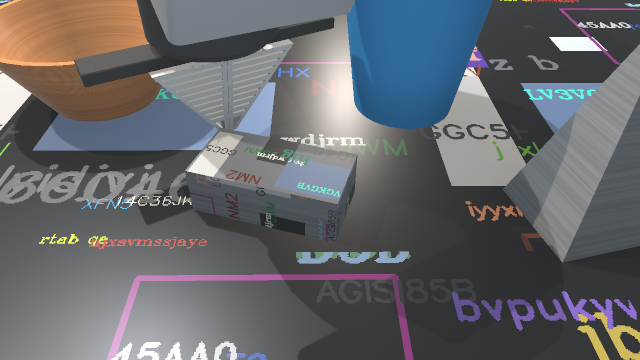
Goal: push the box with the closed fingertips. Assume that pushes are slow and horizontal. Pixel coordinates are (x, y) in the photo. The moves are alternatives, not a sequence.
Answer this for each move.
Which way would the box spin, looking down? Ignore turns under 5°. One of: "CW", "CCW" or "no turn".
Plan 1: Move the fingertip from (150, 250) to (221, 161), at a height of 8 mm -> CW
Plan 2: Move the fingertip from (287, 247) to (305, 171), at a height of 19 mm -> CCW
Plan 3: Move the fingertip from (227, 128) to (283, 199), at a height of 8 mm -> CCW
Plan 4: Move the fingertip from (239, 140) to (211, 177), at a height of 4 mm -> CCW
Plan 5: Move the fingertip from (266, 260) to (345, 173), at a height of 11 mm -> CCW
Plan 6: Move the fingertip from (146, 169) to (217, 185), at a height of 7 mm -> no turn
